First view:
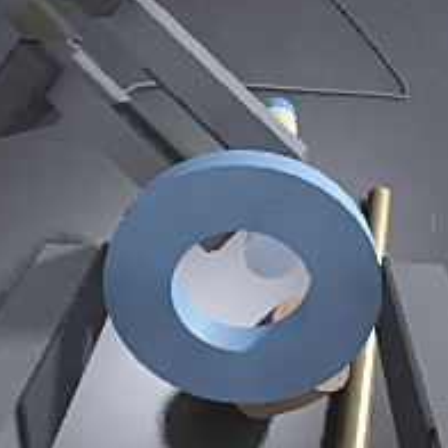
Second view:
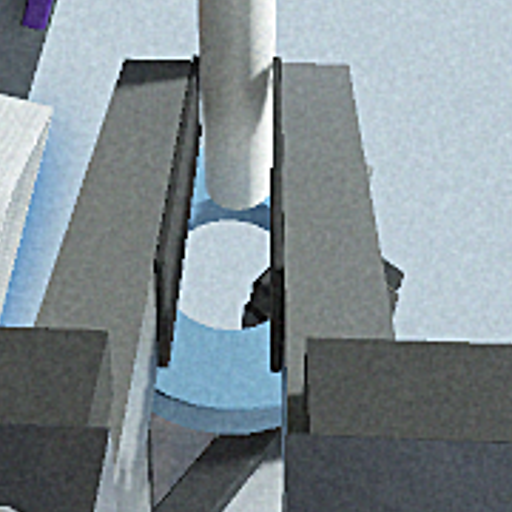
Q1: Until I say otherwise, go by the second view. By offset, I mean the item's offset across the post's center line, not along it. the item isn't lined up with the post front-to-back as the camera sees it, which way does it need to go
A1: back, away from the camera

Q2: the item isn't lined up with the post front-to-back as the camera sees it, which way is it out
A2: forward, toward the camera

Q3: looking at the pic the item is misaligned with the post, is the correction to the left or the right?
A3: to the right

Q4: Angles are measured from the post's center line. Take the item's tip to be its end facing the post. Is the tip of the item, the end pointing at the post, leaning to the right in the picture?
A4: Yes

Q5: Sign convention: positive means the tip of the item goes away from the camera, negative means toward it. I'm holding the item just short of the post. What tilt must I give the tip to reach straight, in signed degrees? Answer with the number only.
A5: 2.0

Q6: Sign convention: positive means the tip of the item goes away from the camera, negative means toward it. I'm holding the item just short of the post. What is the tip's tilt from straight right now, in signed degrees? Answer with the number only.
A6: -2.0

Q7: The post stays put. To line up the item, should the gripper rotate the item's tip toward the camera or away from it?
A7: Rotate the tip 2.0° away from the camera.
